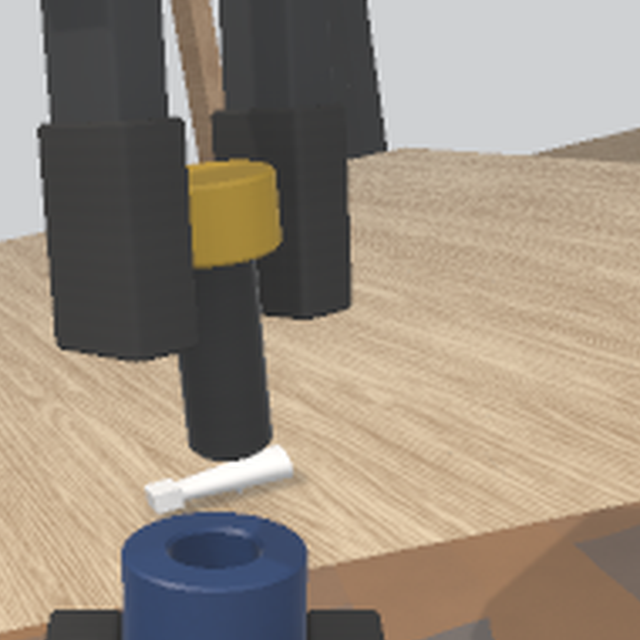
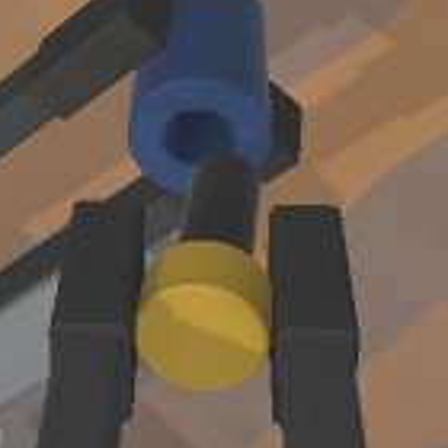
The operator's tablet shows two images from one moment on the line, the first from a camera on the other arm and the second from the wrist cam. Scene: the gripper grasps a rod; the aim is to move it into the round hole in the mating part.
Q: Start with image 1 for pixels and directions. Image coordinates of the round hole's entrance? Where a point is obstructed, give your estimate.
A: (214, 546)

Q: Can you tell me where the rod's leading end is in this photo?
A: (231, 448)

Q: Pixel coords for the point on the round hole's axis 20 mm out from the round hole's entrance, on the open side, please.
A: (214, 386)

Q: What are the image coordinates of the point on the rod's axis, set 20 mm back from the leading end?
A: (213, 288)

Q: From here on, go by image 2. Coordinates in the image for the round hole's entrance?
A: (199, 139)

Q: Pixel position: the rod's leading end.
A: (227, 177)

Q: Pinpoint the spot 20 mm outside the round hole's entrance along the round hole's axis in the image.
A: (196, 226)

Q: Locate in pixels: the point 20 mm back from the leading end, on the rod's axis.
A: (212, 268)

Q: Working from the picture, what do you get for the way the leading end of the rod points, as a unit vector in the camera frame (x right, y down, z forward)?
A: [0.11, -0.43, 0.89]

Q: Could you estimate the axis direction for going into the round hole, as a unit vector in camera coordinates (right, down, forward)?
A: [0.02, -0.48, 0.87]

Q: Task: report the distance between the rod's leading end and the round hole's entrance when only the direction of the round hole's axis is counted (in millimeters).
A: 11

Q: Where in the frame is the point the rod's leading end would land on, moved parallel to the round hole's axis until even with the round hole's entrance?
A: (227, 132)

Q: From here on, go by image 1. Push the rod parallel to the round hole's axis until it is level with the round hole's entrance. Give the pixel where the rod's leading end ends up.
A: (231, 533)

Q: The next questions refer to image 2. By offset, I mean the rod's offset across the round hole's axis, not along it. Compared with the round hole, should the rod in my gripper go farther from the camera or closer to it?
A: It should go farther from the camera.

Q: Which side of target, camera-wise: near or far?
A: Near.

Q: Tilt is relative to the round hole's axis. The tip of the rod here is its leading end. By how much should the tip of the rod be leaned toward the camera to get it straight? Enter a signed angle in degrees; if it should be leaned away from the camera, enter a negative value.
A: 3°

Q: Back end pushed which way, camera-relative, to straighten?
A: Away from the camera.

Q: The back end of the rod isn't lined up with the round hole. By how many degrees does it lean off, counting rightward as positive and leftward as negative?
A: -6°

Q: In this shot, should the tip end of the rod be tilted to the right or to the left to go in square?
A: It should be tilted to the left.

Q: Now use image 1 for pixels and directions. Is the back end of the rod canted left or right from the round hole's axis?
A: left

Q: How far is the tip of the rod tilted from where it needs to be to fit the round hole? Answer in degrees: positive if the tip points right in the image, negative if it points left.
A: +6°
